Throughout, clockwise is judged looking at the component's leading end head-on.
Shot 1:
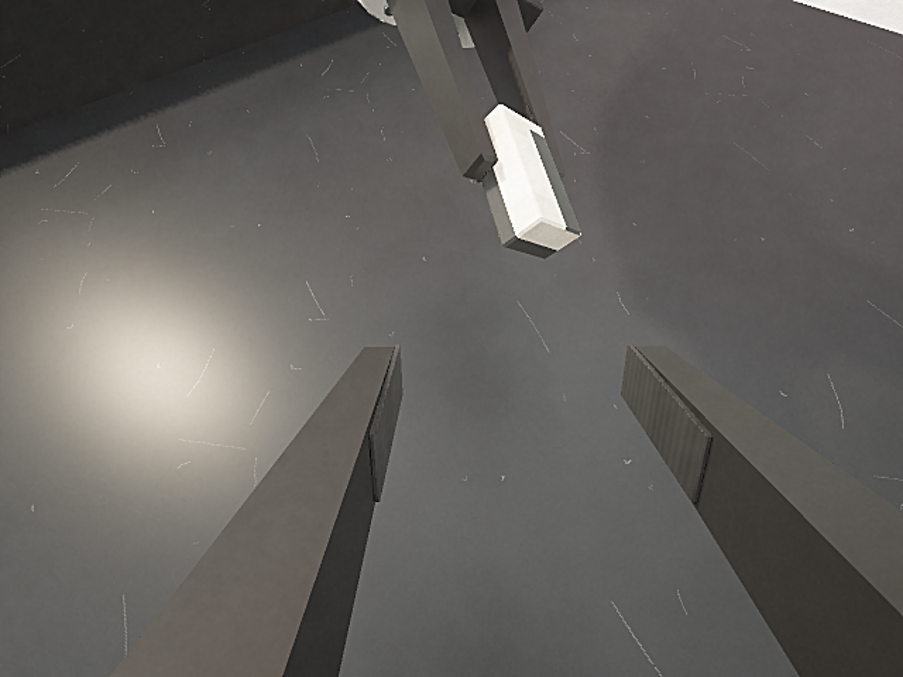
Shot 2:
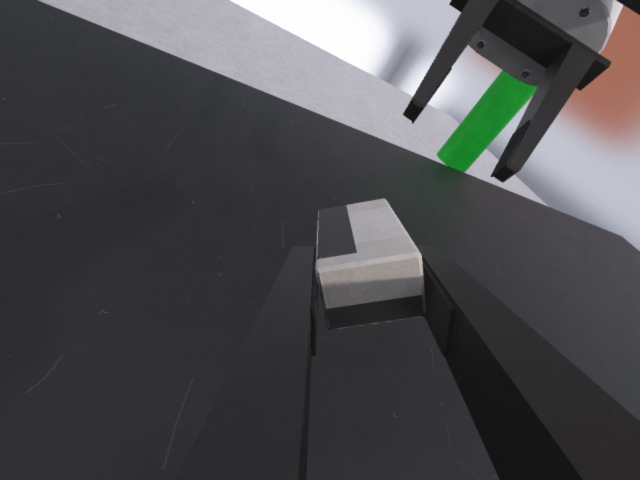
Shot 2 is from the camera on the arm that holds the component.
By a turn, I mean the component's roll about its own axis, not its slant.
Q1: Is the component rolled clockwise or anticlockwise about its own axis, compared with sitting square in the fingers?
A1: clockwise
